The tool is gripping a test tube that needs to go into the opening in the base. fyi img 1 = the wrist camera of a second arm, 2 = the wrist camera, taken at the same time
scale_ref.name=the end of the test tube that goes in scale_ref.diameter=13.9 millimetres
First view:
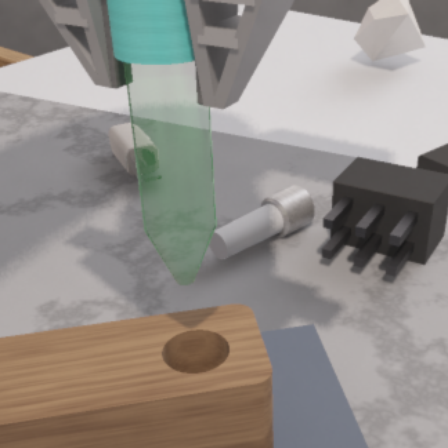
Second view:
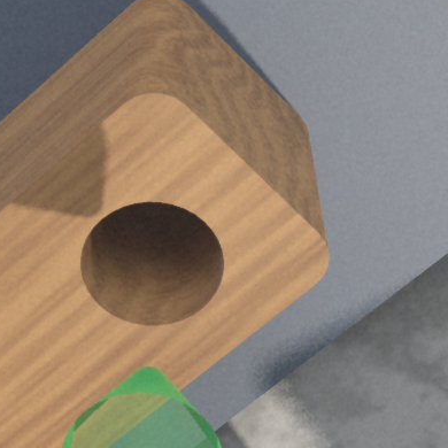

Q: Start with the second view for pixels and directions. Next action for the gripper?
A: Tilt the test tube's tail end 3 degrees further from the camera, pivoting on its tip. Move the test tube 1.0 mm nearer to the camera. Then push it straight in.
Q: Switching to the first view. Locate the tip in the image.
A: (185, 281)
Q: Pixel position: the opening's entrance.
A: (195, 350)
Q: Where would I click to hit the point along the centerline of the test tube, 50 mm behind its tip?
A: (161, 16)
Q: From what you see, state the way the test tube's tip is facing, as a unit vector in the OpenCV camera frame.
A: [0.02, 0.81, 0.58]
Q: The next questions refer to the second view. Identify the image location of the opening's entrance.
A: (152, 265)
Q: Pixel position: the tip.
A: (148, 382)
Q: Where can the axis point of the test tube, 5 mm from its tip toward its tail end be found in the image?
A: (145, 412)
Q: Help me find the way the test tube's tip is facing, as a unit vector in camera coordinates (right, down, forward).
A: [0.01, -0.37, 0.93]
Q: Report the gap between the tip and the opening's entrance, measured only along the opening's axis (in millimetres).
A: 19.5 mm
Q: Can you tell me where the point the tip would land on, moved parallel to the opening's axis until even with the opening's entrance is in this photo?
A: (153, 273)
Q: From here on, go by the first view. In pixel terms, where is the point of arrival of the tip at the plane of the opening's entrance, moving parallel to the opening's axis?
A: (193, 353)
